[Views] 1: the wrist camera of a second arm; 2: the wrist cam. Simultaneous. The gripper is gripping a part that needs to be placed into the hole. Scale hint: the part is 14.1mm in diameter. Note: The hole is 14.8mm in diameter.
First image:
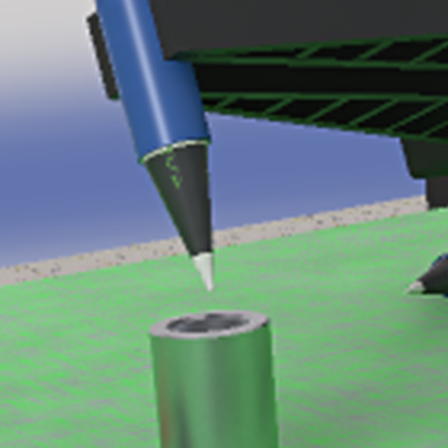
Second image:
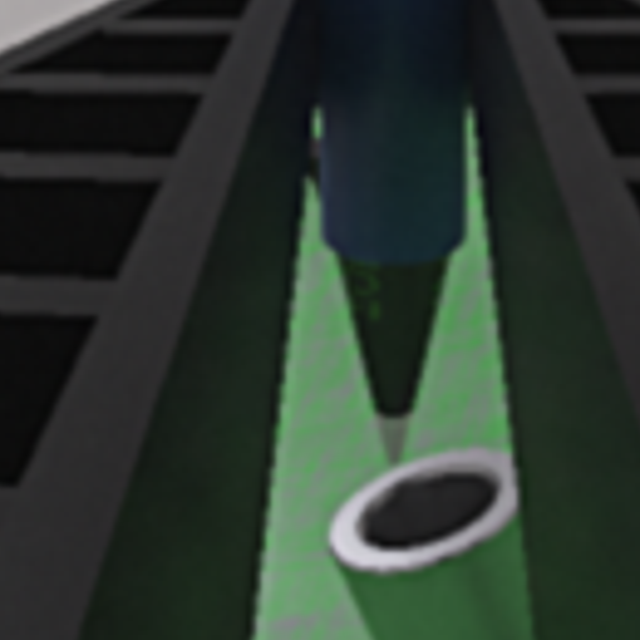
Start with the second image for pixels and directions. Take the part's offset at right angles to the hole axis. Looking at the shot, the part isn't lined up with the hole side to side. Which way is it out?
Left

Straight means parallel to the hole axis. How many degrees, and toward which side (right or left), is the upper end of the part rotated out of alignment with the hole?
19° to the right

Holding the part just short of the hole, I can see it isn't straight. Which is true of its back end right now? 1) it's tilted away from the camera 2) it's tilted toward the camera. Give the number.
2

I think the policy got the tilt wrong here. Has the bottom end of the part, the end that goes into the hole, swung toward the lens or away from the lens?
away
